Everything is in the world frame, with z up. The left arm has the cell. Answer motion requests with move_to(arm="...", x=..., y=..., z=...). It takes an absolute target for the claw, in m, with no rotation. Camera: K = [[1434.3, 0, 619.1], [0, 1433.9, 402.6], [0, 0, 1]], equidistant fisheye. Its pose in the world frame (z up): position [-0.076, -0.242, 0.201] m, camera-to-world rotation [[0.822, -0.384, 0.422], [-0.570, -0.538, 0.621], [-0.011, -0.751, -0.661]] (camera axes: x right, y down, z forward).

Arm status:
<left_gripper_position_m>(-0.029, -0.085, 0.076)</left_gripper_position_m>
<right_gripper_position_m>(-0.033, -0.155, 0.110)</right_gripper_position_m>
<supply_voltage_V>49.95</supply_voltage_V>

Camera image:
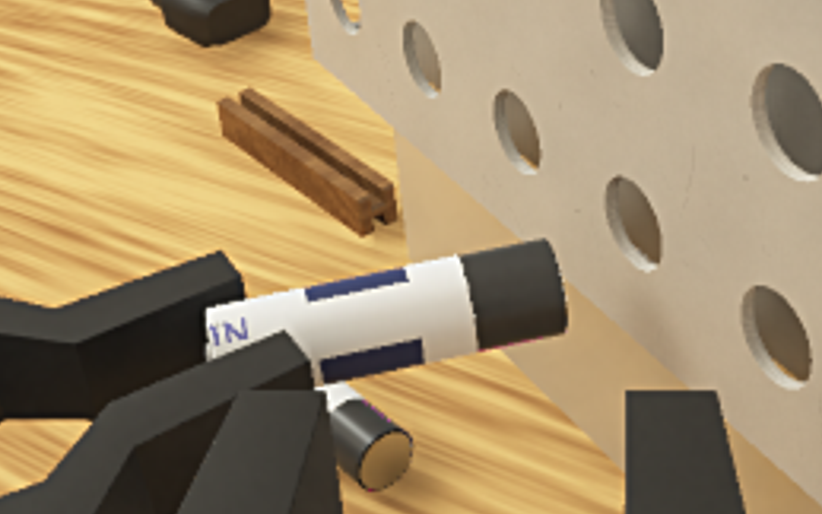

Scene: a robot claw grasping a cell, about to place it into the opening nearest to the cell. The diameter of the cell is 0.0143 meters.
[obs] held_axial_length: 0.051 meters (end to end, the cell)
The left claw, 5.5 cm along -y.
move_to(arm="left", x=-0.029, y=-0.140, z=0.076)
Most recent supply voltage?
49.95 V
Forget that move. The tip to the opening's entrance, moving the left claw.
move_to(arm="left", x=-0.016, y=-0.085, z=0.082)
